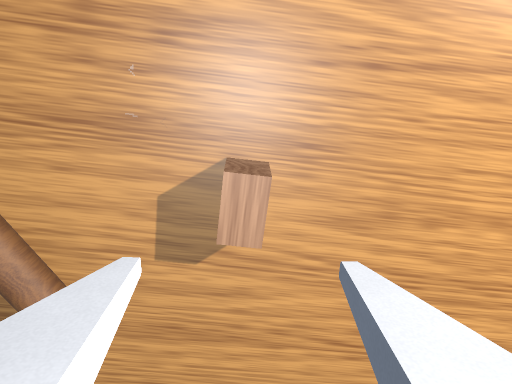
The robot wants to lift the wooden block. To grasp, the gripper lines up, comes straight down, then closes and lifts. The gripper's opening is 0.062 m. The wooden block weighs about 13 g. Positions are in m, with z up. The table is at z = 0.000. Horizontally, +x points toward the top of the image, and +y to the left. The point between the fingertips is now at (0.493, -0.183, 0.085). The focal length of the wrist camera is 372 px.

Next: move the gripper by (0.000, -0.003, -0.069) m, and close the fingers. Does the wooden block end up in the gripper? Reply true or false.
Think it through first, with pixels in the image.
Open fingertips: (185, 191) and (312, 194)
Their height above the table: 0.016 m
Way in: clear.
The fingers overlap it by 0.011 m from their tips.
Width at the pads: 0.022 m
Once gripped, the pads press on it about 5° from head-on.
Weight: about 13 g
Center of mass: (243, 201), 0.005 m horizontally from the middle of where it's gripped
The pads can hold that.
Answer: true
